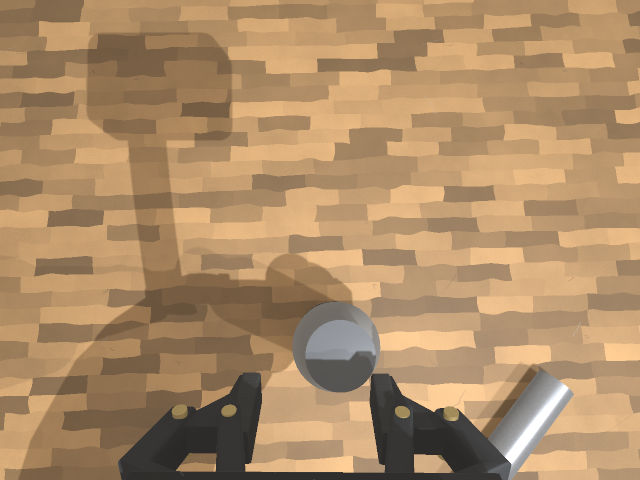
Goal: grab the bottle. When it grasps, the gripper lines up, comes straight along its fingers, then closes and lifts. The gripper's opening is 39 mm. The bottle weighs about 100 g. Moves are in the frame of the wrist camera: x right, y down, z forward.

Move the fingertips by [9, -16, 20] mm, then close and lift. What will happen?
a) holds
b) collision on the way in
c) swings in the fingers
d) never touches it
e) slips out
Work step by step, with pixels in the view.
Open fingertips: [289, 331] and [385, 331]
Their height above the table: 115 mm
Way in: clear.
The fingers overlap it by 8 mm from their tips.
Width at the pads: 27 mm
Once gripped, the pads press on it head-on.
Weight: about 100 g
Center of mass: [333, 340]
The pads can hold that.
Answer: a

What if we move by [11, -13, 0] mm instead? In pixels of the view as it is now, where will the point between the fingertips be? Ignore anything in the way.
[346, 352]

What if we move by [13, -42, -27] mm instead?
[359, 279]

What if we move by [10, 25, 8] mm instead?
[343, 447]

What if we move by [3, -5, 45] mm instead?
[322, 342]

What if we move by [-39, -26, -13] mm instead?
[197, 322]

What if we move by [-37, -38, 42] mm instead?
[236, 272]

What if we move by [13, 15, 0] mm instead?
[352, 428]
